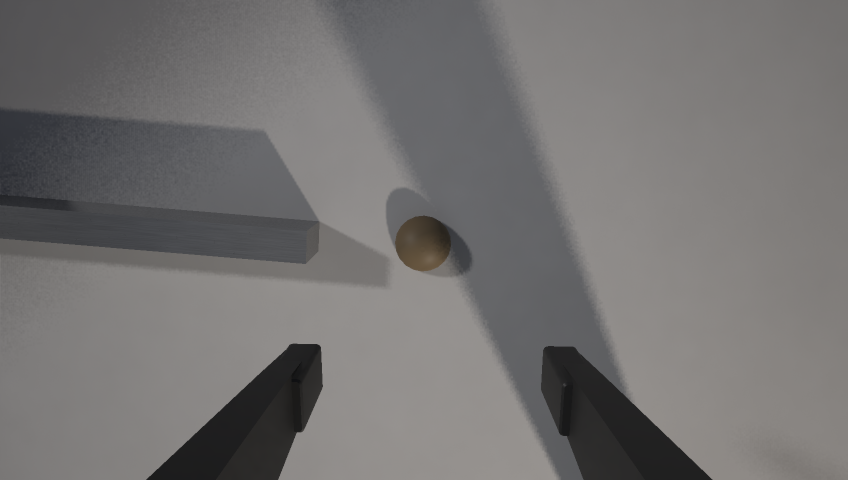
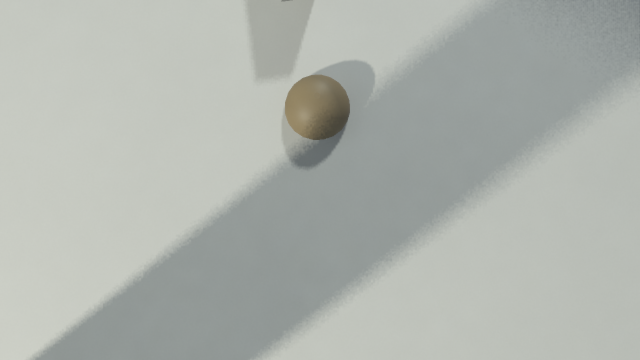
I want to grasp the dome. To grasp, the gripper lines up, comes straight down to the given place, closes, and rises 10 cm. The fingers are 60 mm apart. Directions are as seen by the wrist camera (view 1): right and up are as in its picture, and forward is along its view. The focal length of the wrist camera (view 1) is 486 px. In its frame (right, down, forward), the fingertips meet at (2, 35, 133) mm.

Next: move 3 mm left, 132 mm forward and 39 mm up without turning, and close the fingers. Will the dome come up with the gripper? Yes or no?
No

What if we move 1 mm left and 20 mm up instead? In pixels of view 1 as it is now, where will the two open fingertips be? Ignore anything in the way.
(320, 295) and (539, 297)

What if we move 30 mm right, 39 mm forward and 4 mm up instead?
(430, 326) and (599, 327)

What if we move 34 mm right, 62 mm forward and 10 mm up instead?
(438, 300) and (588, 302)
